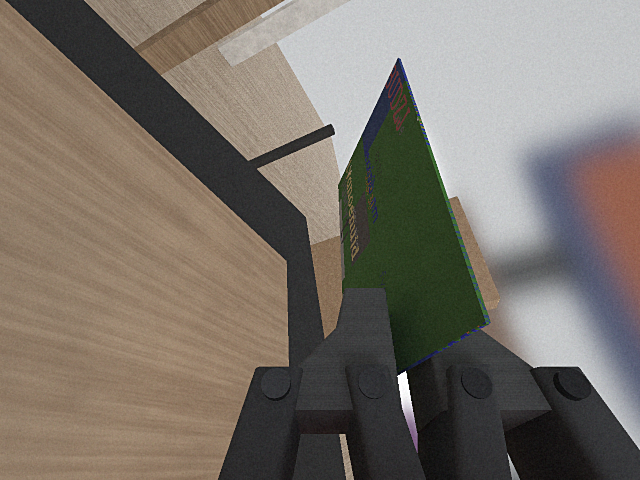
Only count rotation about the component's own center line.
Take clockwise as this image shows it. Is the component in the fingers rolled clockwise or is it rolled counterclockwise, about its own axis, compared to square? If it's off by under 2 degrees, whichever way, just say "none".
Clockwise
